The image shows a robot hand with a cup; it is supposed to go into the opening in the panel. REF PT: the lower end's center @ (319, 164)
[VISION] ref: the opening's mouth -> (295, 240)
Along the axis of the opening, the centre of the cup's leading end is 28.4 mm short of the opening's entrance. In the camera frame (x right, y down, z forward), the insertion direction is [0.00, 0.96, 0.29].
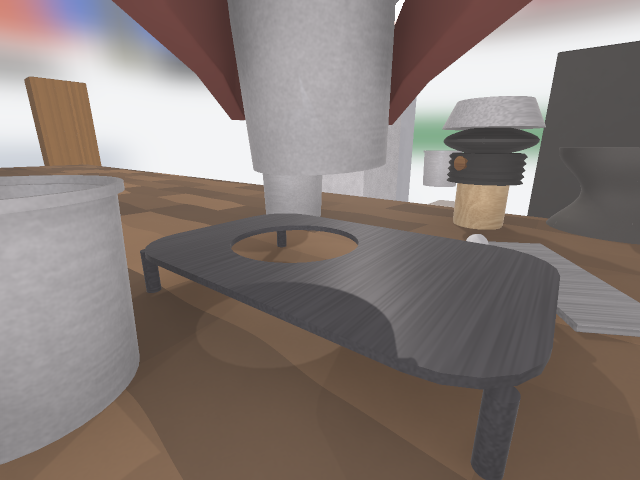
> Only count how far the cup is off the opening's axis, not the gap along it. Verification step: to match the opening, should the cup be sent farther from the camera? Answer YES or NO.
YES
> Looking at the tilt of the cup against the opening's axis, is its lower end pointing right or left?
right
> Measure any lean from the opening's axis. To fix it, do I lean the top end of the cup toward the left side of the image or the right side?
Right side
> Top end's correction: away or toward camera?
away
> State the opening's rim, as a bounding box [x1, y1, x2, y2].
[230, 225, 358, 262]
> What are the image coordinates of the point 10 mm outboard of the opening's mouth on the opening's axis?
(294, 214)
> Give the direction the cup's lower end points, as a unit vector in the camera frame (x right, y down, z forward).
[0.05, 0.93, 0.36]
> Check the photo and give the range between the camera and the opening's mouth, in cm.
12.0 cm
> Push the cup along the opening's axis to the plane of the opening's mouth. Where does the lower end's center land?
(319, 248)
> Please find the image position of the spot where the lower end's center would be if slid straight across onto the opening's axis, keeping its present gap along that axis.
(293, 162)
